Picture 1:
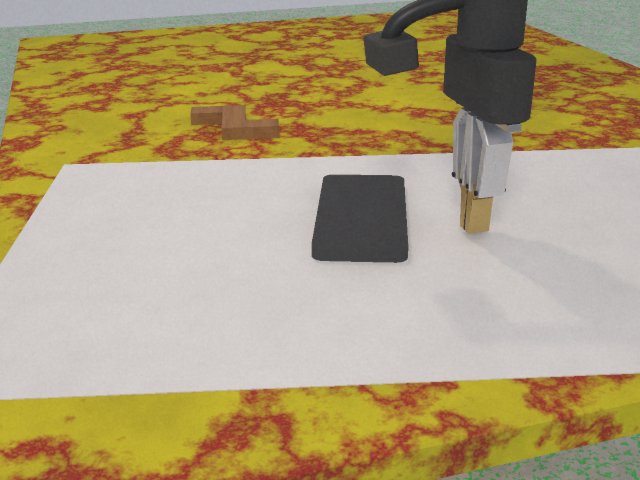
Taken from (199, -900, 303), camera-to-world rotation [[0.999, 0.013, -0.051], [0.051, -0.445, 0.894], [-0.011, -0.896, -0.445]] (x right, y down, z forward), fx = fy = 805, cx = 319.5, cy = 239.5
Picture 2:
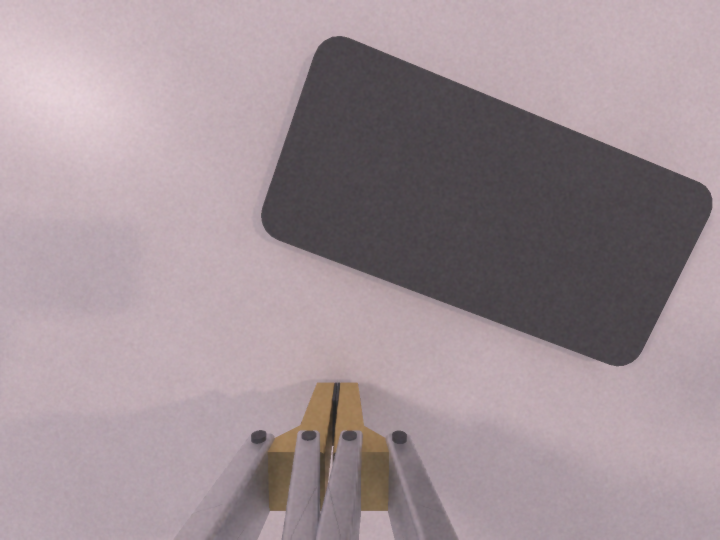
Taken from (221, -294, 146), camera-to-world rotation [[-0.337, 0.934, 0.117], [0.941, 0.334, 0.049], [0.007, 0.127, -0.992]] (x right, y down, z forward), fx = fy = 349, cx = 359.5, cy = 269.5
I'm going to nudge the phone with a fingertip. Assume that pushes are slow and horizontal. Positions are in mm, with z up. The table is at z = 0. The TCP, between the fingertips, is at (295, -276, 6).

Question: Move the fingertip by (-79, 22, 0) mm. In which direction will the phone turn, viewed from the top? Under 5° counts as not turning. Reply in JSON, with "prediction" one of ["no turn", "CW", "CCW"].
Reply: {"prediction": "no turn"}
